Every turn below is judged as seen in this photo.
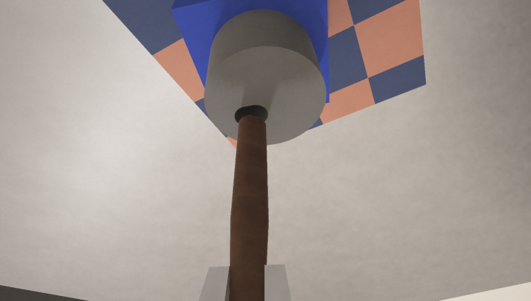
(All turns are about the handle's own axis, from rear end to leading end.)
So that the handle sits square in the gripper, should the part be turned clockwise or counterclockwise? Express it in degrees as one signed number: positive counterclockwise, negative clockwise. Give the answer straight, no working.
22
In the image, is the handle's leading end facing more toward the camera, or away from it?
away
